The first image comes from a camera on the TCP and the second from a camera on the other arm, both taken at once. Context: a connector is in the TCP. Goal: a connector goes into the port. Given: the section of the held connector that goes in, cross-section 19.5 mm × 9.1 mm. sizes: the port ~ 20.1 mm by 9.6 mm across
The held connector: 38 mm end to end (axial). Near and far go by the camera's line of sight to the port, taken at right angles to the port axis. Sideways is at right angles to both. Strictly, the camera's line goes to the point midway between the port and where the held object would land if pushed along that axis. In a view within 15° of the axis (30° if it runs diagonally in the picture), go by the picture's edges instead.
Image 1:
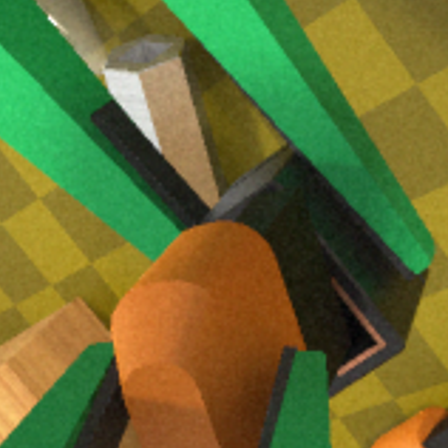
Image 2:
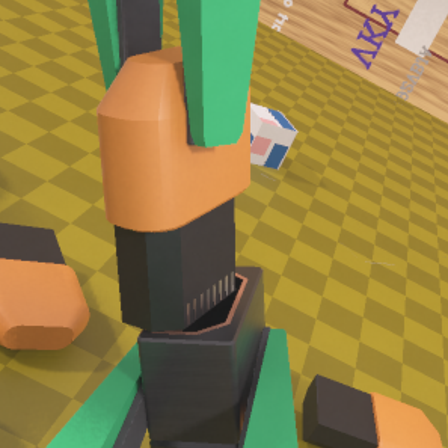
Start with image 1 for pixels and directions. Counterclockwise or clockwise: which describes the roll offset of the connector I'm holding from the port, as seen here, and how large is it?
Clockwise, 21°.
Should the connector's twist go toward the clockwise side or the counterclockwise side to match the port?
counterclockwise
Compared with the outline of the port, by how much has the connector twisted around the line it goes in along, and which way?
Clockwise, 21°.
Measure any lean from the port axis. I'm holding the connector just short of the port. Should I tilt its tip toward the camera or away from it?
Away from the camera.
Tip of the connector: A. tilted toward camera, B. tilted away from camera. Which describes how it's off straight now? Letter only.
A
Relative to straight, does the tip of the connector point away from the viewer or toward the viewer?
toward
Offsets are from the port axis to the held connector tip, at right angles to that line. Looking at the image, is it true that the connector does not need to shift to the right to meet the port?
No
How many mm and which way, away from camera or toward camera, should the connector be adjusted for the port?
3.1 mm away from the camera.
